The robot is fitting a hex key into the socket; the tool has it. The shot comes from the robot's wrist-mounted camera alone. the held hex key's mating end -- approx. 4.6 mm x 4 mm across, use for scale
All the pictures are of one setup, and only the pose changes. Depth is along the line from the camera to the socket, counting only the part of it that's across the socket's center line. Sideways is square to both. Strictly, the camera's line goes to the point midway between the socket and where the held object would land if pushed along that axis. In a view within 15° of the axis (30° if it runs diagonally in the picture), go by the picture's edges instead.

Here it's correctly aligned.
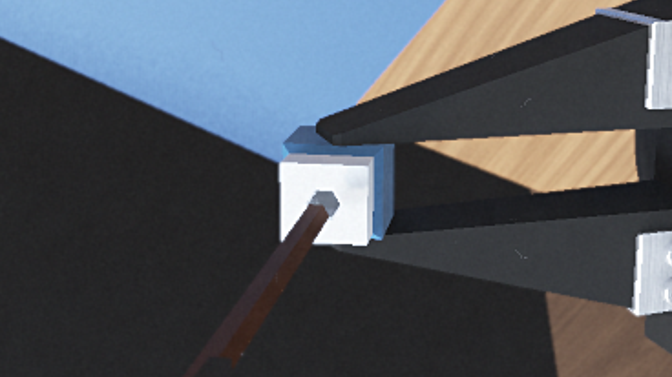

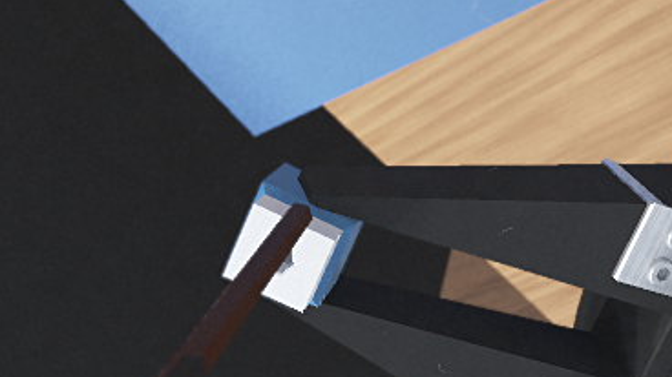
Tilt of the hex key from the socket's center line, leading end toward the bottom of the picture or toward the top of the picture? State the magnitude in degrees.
Up, 2°

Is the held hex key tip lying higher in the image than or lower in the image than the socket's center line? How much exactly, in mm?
Higher, 8.3 mm
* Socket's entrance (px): [278, 258]
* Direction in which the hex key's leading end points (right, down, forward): [0.04, -0.20, 0.98]

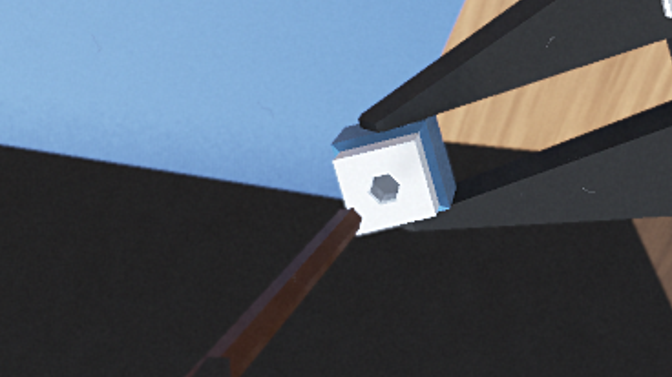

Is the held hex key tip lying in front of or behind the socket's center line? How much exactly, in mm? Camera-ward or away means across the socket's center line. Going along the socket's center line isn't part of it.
Behind, 3.5 mm
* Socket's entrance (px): [384, 188]
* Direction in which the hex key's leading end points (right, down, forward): [0.12, -0.19, 0.97]

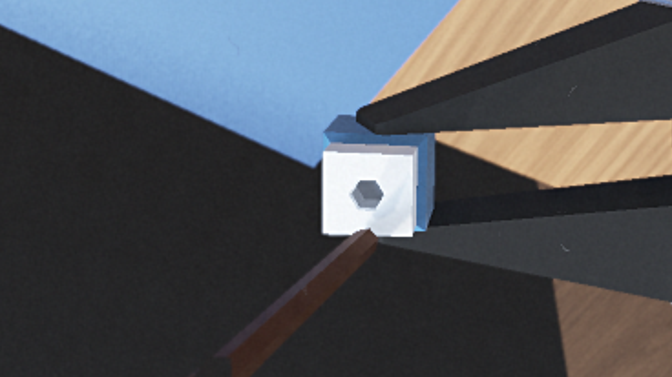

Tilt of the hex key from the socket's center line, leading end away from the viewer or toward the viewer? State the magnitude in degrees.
0°

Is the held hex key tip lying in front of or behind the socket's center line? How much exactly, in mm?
Behind, 6.4 mm
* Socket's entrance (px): [367, 194]
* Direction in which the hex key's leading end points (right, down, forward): [0.15, -0.14, 0.98]

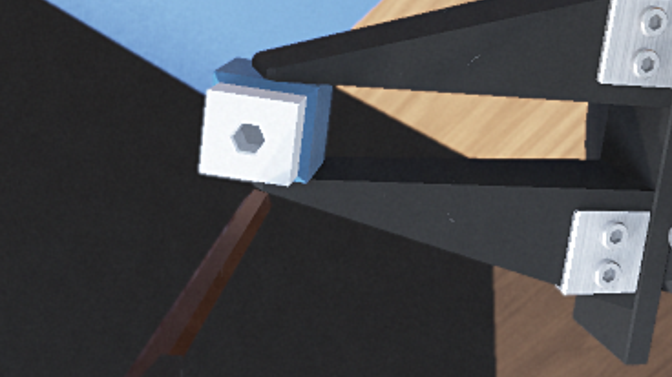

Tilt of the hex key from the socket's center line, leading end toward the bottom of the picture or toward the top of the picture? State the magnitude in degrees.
Up, 1°

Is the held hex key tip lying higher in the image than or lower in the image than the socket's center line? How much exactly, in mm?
Lower, 10.6 mm
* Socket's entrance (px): [248, 138]
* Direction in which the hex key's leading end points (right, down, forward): [-0.01, -0.24, 0.97]

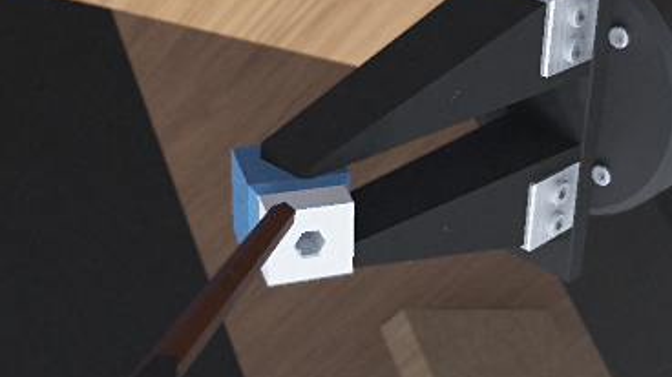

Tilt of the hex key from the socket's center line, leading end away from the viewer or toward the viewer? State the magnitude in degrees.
Away, 23°

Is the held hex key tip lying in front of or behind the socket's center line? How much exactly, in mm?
In front, 8.7 mm
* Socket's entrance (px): [311, 244]
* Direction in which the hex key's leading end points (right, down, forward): [0.04, -0.20, 0.98]

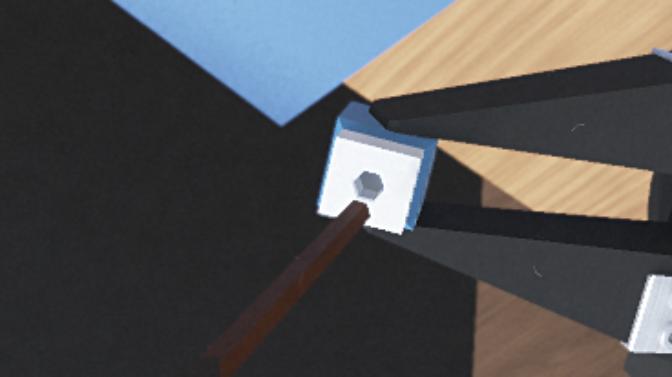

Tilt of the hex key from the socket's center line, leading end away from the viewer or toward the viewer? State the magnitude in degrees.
Toward, 4°

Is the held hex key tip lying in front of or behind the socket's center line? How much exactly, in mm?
Behind, 1.6 mm
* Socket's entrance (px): [369, 185]
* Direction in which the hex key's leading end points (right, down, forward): [0.15, -0.21, 0.96]
